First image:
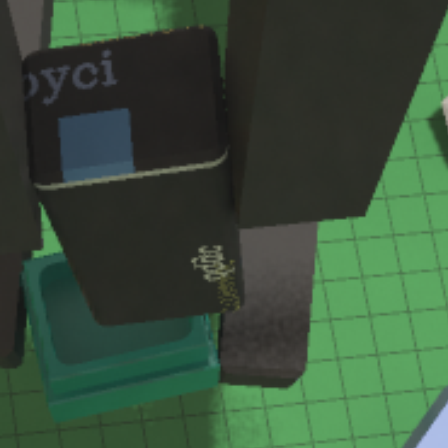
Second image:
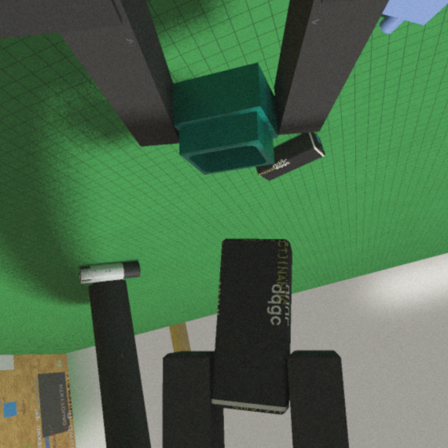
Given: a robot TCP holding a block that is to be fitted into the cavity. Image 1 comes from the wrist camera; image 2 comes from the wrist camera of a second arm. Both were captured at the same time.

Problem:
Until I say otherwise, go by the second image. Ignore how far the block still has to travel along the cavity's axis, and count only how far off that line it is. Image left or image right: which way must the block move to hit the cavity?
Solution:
Image left
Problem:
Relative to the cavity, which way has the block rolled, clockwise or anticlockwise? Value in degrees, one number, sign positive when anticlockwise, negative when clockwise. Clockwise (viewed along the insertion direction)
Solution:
-8
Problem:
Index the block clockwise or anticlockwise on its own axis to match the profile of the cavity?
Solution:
Anticlockwise
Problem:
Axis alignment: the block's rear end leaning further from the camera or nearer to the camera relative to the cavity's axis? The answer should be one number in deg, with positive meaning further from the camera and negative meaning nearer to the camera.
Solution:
-3
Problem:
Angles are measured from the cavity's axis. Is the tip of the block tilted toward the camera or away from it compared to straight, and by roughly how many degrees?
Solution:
Away from the camera, 3°
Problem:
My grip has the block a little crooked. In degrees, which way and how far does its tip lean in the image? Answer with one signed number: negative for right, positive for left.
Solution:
-5°
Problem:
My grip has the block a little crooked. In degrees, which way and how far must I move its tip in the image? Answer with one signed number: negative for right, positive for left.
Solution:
5°
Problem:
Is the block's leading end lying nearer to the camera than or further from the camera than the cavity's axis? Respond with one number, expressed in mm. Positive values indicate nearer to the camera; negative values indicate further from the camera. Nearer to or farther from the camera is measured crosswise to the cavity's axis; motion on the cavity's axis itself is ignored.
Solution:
-2.7
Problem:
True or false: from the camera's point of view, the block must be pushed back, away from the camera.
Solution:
False
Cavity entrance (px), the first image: (115,301)
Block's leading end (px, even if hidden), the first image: (165,268)
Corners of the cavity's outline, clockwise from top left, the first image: (35,267), (172,234), (196,336), (57,368)
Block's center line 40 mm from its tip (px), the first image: (128,127)
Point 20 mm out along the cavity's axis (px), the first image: (108,260)
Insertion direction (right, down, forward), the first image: [0.11, 0.12, 0.99]
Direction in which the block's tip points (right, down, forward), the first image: [0.19, 0.18, 0.96]
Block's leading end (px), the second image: (258,244)
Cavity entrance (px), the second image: (228,159)
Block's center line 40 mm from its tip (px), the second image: (251,385)
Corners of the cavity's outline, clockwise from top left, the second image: (186,156), (254,144), (268,163), (206,173)
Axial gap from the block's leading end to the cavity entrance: 26.4 mm
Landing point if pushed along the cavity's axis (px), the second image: (253,161)
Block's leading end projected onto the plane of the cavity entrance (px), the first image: (167,321)
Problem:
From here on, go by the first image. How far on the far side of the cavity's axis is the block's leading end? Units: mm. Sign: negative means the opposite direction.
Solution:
-3.9
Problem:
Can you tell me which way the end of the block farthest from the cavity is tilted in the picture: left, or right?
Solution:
Left
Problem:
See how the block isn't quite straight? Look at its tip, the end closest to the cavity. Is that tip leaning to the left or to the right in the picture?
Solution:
Right
